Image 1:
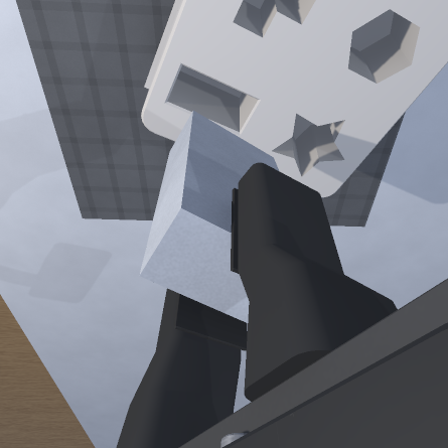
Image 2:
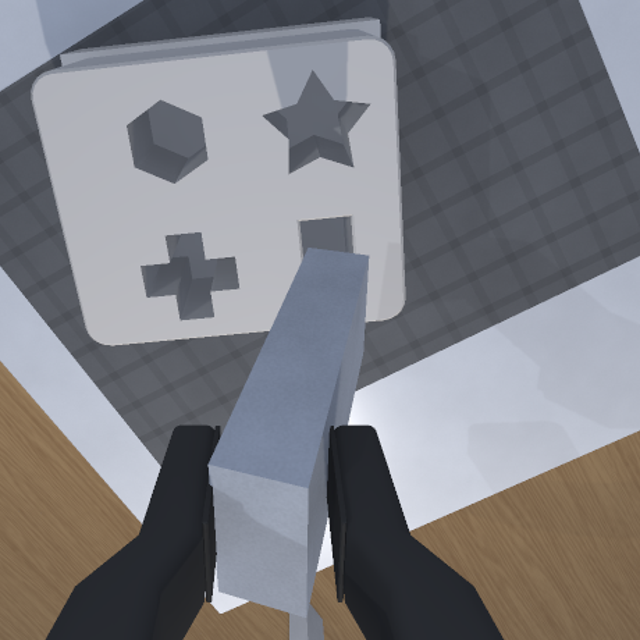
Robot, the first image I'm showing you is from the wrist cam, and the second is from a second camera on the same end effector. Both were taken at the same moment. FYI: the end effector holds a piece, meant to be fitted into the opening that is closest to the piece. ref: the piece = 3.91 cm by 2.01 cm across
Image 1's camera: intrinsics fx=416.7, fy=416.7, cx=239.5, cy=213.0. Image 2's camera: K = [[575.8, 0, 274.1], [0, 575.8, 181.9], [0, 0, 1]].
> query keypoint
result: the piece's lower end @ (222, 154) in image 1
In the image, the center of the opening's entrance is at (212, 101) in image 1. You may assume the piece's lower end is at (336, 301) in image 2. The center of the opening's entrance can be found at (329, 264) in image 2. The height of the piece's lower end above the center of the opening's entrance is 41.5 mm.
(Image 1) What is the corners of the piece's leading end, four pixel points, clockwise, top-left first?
(193, 110), (273, 157), (248, 194), (169, 151)

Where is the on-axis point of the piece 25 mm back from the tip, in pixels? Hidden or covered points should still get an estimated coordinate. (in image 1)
(224, 176)

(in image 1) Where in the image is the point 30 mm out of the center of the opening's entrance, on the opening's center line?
(209, 135)

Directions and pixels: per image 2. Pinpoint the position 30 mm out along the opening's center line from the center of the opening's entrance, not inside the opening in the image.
(336, 300)

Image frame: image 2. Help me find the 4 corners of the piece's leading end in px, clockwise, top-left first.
(308, 247), (369, 255), (363, 352), (307, 343)

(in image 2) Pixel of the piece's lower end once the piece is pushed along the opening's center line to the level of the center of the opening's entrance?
(326, 250)

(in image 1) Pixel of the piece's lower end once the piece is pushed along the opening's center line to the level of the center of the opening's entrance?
(224, 105)

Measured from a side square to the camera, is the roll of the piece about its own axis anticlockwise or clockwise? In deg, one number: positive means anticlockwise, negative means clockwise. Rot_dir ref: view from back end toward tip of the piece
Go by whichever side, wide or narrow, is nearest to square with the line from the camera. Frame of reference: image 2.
13

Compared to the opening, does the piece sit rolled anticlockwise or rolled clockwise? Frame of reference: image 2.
Clockwise

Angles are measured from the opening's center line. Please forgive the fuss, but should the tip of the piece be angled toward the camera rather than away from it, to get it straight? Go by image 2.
No

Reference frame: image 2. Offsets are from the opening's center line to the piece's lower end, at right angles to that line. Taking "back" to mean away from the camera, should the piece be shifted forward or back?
back

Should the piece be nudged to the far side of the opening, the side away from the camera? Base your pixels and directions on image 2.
Yes

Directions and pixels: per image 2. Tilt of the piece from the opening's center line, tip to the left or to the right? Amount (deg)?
17° right

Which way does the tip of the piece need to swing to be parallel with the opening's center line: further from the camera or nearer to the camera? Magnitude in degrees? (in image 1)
17° nearer

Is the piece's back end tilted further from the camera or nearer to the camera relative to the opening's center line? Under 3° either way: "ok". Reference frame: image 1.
Nearer

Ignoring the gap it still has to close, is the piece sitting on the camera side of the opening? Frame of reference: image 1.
No
